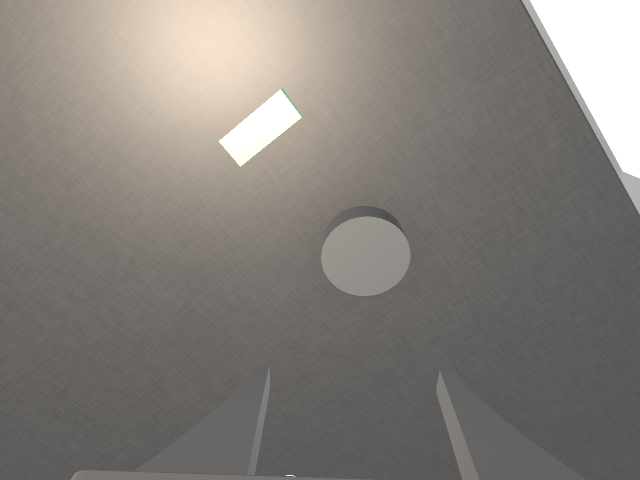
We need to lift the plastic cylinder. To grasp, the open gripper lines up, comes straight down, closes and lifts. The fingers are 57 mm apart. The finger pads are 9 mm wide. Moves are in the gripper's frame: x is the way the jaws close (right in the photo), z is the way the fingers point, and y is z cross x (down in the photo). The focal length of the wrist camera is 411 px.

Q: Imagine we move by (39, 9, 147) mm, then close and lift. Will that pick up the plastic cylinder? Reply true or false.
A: false
